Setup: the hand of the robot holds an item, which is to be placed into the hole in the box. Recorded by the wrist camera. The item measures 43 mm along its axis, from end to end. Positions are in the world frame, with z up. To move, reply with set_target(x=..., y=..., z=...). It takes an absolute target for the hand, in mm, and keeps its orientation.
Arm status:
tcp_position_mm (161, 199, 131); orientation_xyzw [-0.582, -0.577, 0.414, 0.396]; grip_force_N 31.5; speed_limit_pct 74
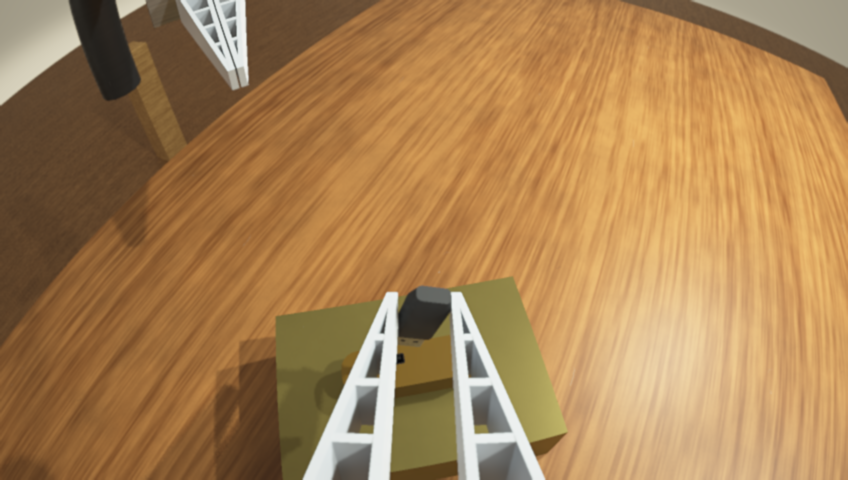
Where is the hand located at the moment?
(161, 199, 131)

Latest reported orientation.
[-0.582, -0.577, 0.414, 0.396]
